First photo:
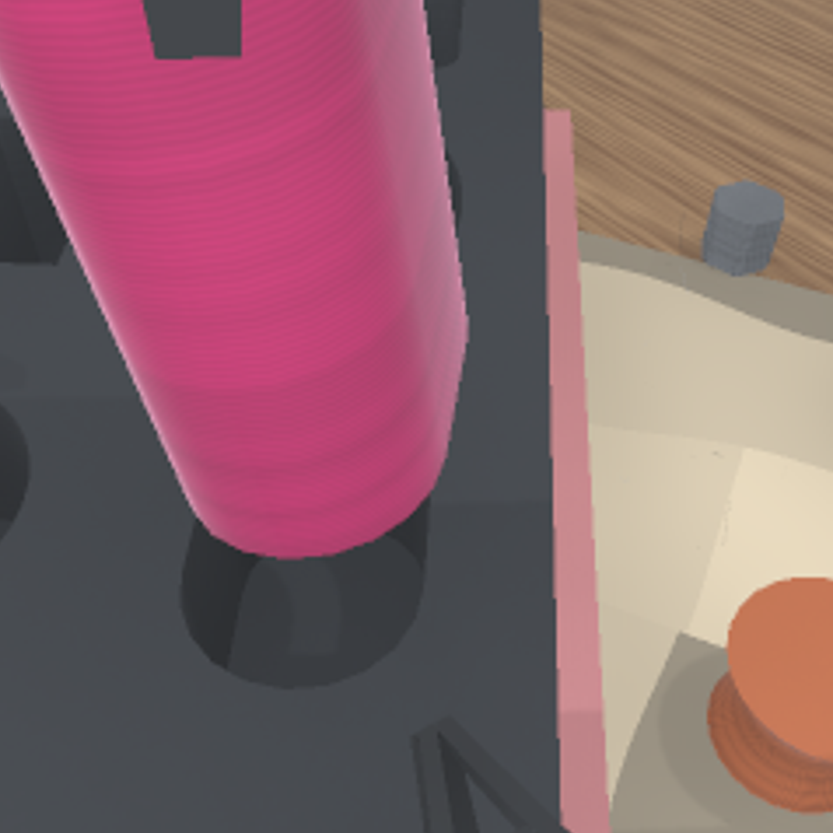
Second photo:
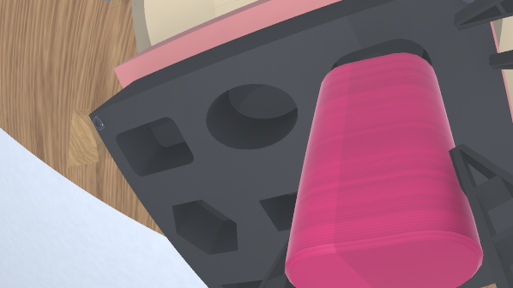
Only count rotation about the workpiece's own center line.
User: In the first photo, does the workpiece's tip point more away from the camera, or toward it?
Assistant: away

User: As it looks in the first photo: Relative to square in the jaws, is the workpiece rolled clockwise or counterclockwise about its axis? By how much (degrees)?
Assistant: clockwise, 17.3°

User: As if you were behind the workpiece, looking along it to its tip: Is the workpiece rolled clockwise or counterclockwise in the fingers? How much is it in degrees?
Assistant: clockwise, 17.3°

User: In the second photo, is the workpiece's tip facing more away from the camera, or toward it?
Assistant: away
